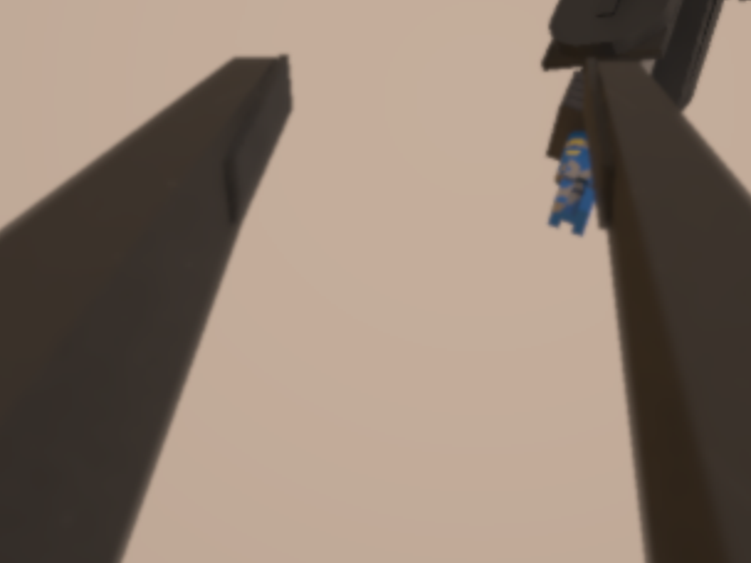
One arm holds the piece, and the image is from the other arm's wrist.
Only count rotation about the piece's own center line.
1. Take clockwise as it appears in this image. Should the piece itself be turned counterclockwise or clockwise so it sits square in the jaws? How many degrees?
Counterclockwise, 29.3 degrees
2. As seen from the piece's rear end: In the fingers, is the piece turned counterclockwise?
Yes
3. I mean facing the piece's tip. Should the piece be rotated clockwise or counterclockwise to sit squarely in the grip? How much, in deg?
Counterclockwise, 29.3 degrees
